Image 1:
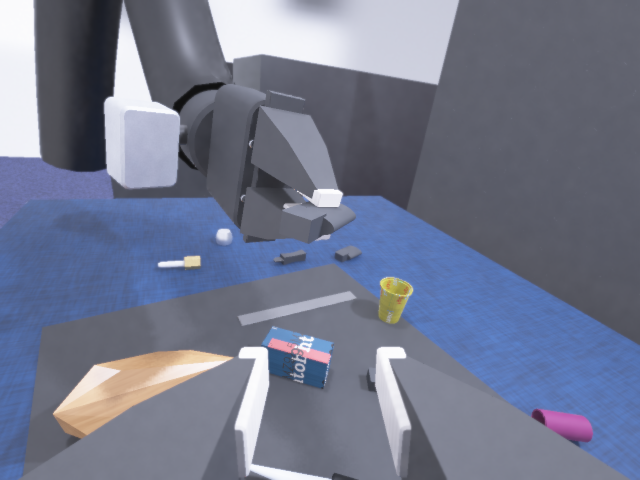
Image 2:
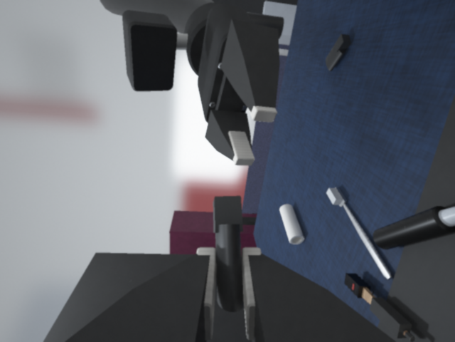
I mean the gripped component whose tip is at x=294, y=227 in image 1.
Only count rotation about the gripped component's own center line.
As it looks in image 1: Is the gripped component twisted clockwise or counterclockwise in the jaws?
Counterclockwise
